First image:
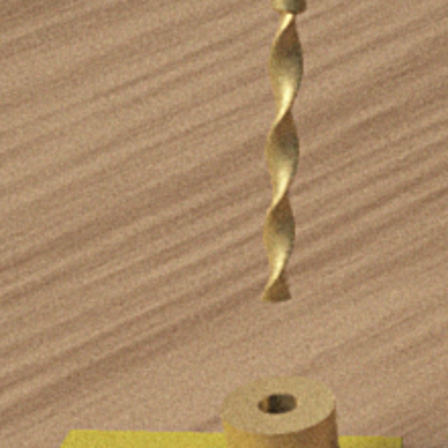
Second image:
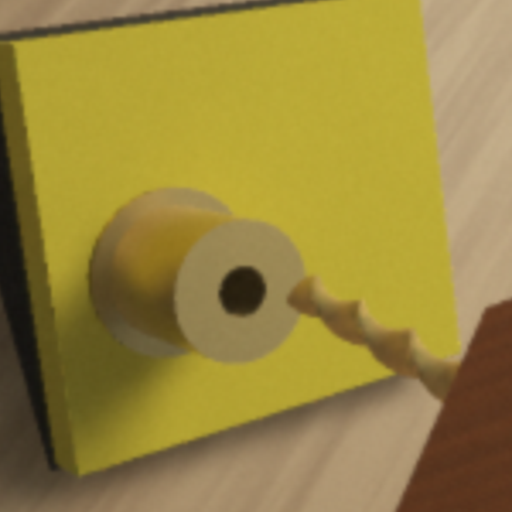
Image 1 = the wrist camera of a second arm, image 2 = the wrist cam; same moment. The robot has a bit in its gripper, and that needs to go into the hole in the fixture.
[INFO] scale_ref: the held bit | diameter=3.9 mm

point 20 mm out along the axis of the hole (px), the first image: (261, 263)
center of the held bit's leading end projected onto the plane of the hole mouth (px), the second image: (221, 268)
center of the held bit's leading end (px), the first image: (276, 299)
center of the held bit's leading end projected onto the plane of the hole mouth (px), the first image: (289, 415)
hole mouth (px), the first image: (278, 403)
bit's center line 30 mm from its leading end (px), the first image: (286, 44)

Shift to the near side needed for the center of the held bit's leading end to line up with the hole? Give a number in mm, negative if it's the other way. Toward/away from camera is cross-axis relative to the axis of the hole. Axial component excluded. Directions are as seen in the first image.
-3.3

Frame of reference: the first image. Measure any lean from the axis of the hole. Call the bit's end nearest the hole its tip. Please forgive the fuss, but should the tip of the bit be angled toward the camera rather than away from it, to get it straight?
No
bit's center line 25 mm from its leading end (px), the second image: (428, 364)
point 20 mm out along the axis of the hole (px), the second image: (344, 320)

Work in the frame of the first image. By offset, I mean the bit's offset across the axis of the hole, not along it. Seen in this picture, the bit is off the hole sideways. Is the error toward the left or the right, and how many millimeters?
Toward the right, 1.2 mm
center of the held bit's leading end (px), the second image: (303, 289)
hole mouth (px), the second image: (242, 291)
